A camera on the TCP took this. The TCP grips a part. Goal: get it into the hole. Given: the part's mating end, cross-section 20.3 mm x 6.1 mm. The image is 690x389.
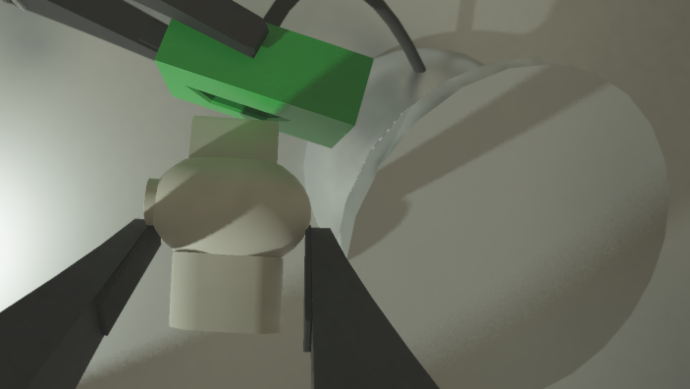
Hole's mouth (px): (238, 107)
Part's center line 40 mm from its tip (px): (226, 292)
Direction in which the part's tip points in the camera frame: [0.02, -0.94, 0.33]
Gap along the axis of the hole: 4 mm
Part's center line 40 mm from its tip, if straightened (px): (182, 282)
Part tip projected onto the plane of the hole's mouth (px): (241, 106)
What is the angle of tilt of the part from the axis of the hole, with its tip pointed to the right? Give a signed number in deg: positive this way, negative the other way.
-14
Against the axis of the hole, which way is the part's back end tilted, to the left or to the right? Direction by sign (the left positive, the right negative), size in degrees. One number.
-14
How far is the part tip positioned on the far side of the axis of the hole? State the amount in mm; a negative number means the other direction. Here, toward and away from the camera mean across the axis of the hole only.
-2
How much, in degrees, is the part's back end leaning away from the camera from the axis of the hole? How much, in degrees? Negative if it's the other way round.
-6
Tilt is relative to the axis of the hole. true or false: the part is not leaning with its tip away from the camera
false
